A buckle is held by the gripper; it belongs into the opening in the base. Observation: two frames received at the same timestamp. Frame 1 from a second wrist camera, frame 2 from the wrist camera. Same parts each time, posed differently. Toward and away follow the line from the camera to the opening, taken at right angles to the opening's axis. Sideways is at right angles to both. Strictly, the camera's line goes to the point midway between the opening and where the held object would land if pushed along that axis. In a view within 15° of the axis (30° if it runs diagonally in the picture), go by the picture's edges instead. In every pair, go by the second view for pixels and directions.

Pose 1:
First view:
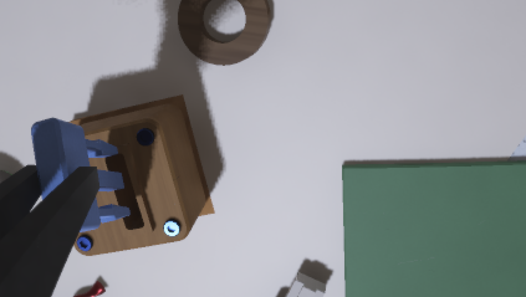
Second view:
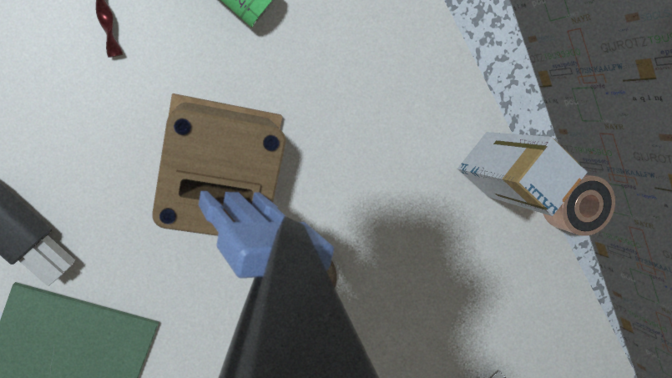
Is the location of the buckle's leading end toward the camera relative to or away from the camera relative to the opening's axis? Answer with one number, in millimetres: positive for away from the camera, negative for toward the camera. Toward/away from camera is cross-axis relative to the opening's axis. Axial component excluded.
+1.1

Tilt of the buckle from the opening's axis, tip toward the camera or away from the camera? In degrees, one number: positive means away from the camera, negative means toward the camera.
-7

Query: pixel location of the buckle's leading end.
[230, 199]

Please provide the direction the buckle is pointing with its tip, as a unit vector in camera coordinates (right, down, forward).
[-0.44, -0.31, 0.84]

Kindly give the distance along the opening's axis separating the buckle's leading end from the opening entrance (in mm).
4.4

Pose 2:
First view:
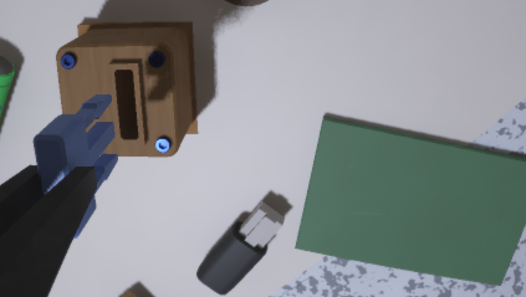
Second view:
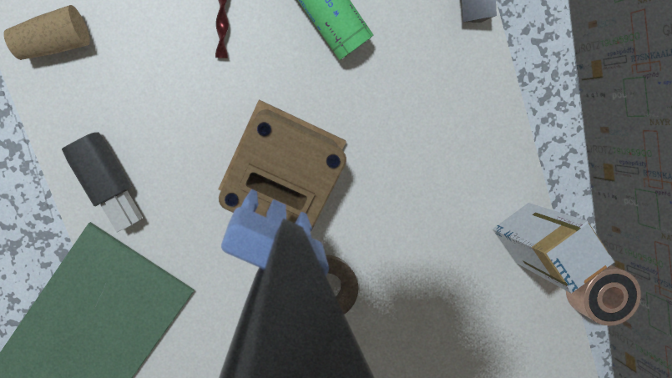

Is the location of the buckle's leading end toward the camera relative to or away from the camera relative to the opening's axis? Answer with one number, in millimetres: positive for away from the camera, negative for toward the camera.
0.0

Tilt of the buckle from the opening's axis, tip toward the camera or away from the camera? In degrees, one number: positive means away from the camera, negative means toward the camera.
0

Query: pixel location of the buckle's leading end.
[276, 208]

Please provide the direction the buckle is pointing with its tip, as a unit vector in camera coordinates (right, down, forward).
[0.00, -0.20, 0.98]

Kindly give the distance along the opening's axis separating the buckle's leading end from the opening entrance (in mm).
23.0

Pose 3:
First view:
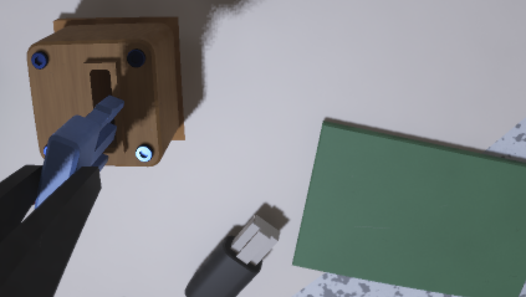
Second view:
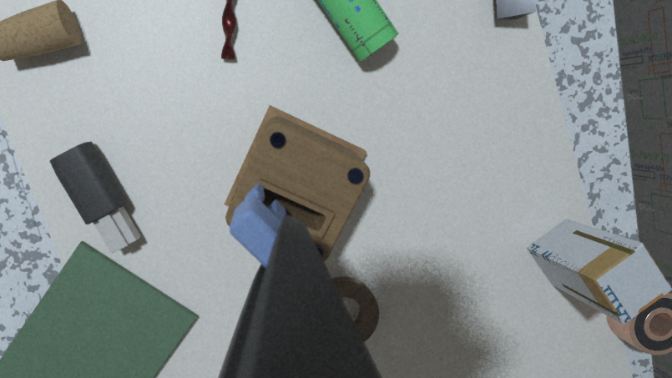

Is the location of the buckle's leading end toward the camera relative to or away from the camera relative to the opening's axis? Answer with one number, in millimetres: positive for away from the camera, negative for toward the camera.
-1.3

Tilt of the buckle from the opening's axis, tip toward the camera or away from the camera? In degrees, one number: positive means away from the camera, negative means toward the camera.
+1

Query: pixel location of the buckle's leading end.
[275, 208]

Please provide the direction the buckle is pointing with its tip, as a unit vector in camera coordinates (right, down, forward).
[-0.02, -0.19, 0.98]

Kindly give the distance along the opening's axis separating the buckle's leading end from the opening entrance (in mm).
2.1

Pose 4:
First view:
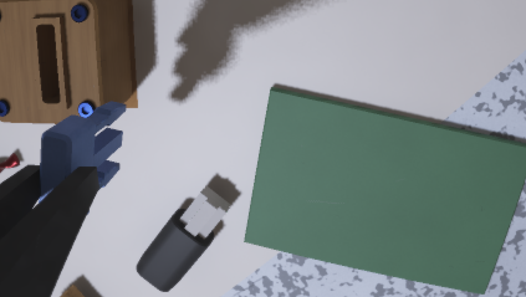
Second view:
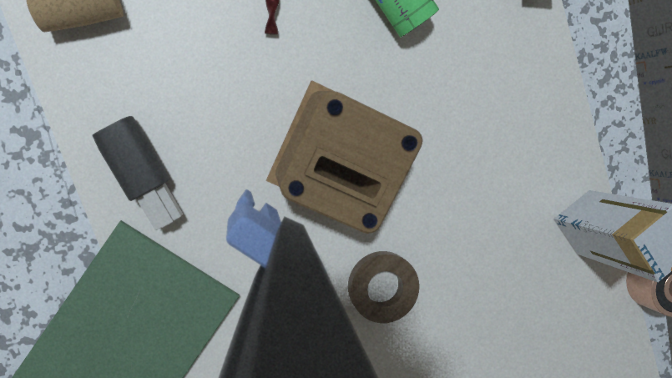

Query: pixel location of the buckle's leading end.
[267, 211]

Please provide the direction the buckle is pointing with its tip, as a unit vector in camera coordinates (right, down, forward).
[-0.09, -0.17, 0.98]

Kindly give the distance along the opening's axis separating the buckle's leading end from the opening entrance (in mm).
3.4
